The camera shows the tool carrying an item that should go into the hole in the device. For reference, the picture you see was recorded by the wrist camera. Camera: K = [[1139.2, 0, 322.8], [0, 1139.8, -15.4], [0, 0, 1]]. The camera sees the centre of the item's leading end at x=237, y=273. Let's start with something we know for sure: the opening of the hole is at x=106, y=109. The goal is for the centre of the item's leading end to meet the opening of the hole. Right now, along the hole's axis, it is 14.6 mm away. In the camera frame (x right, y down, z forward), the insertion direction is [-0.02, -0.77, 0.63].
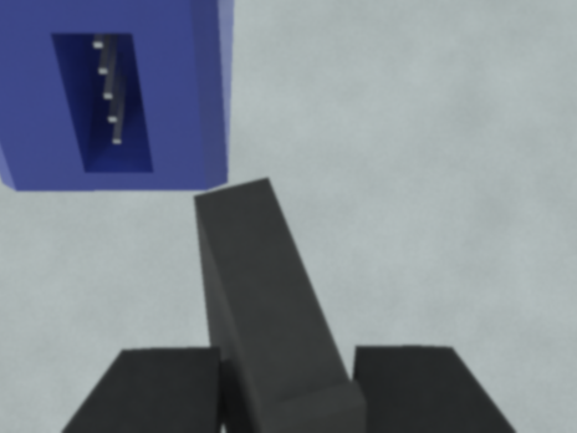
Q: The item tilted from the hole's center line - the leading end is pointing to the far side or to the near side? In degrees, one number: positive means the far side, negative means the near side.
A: +16

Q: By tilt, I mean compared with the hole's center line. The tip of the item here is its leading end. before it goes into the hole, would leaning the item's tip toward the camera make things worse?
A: no

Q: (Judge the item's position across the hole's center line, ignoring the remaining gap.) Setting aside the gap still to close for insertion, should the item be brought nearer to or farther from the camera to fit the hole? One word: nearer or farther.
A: nearer

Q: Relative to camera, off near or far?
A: Far

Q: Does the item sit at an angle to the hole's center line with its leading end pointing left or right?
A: left

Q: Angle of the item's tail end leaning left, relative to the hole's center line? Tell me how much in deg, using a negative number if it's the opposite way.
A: -15
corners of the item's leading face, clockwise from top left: x=192, y=193, x=267, y=174, x=276, y=341, x=210, y=360
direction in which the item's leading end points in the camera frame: [-0.32, -0.57, 0.75]
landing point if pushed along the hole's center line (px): x=241, y=137
